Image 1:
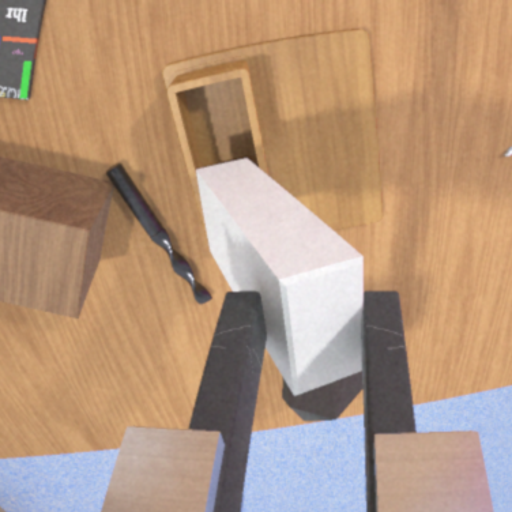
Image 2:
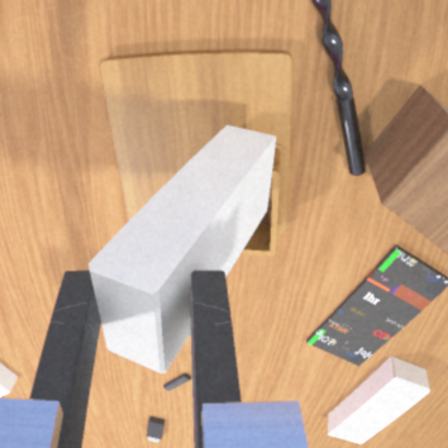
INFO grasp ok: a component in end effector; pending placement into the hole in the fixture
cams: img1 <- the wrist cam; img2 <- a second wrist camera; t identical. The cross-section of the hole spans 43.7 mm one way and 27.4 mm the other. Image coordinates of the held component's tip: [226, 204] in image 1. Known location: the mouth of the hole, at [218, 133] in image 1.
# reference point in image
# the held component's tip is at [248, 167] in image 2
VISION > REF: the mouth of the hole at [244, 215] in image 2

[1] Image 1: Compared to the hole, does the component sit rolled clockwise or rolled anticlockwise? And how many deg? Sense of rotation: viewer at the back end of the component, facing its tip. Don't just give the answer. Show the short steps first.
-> Across its tip, its midline runs from [205, 210] to [248, 199]
Matched to the hole, that would run from [205, 212] to [248, 197]
So it's rolled about 6° clockwise
Final answer: clockwise, 6°

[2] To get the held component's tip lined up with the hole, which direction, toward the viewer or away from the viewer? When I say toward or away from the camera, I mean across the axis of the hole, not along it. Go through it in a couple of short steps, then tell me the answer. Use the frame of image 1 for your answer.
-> Image 1: tip at [226, 204], hole at [218, 133]
Image 2: tip at [248, 167], hole at [244, 215]
Let g be the gap along the axis, d the offset away from image 1's camera, and s the offset to the right in image 1
s ≈ 5.2 mm
In image 1 it looks 30.6 mm out along the axis: 0.28 g + 0.96 d - 0.04 s = 30.6
In image 2 it looks -21.4 mm out along the axis: 0.54 g - 0.83 d - 0.11 s = -21.4
Solving: g = 7.4 mm, d = 29.9 mm
Final answer: toward

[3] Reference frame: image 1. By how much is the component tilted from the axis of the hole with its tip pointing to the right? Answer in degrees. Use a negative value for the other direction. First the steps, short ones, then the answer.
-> Tip at [226, 204]
50 mm back along its center line: [263, 251]
If it were straight, that would be at [226, 266]
The difference has a component of 36.7 px to the right
At about 2.89 px/mm, that's 36.7 / 2.89 = 12.7 mm
Its back end leans asin(12.7 / 50) = 15° that way, so its tip points to the left
Final answer: -15

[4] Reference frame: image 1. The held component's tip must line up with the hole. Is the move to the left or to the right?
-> left

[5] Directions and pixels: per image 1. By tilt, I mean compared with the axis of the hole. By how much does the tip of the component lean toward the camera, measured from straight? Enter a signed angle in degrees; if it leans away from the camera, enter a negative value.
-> -6°

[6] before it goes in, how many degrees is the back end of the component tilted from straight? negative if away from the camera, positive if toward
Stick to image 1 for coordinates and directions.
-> +6°
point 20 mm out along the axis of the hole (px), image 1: [217, 147]
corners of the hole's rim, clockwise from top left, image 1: [175, 92], [241, 77], [260, 172], [199, 186]
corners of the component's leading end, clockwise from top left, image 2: [230, 127], [274, 137], [265, 206], [226, 195]
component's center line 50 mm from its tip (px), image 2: [201, 228]
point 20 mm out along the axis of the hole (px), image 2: [240, 238]
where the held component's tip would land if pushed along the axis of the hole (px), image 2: [250, 160]
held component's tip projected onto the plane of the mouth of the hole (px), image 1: [227, 197]
